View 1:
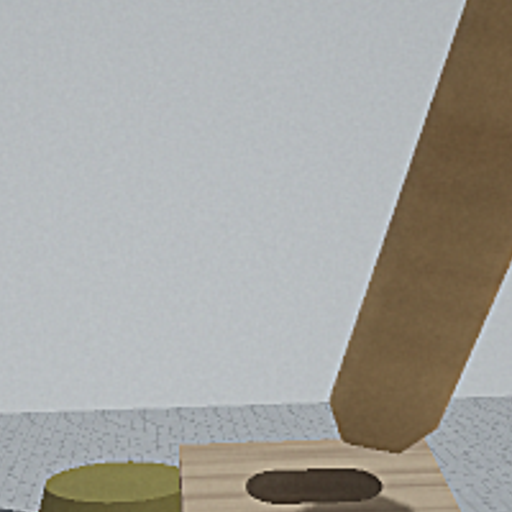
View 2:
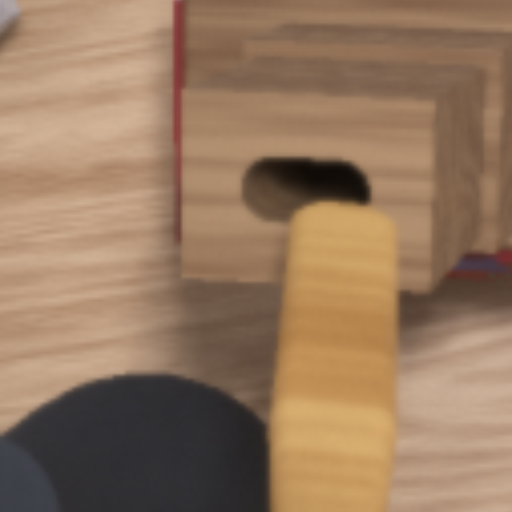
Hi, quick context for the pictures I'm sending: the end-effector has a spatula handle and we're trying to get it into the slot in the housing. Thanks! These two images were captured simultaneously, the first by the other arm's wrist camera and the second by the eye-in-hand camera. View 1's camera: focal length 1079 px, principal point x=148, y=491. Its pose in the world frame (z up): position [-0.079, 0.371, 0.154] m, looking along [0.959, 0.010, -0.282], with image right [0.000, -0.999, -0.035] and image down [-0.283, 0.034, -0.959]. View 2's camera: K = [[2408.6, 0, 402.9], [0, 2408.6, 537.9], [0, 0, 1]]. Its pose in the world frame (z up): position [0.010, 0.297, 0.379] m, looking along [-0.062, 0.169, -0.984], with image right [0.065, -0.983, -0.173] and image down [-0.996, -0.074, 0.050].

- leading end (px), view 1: x=372, y=441
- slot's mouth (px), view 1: x=313, y=485
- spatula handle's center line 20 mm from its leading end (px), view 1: x=437, y=274
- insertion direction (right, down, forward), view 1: [0.03, 0.86, 0.50]
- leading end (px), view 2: x=344, y=214
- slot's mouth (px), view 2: x=305, y=191
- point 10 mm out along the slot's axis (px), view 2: x=284, y=205
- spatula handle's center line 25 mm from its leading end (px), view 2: x=339, y=314
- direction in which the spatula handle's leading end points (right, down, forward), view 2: [0.00, -0.51, 0.86]
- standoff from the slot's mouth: 5.7 mm
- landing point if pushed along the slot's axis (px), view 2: x=355, y=205
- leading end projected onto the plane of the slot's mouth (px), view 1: x=368, y=489

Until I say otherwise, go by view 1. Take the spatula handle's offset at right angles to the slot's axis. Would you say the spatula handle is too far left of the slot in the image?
No

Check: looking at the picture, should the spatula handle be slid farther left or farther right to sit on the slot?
Farther left

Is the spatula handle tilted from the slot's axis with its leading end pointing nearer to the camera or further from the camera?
further

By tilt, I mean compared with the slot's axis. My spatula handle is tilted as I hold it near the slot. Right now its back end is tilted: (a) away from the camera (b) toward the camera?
b

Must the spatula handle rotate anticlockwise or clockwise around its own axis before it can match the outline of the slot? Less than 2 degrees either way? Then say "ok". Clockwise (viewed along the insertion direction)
anticlockwise

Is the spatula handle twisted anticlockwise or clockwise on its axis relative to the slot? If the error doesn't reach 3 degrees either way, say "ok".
clockwise

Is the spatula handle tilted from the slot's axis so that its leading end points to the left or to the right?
left
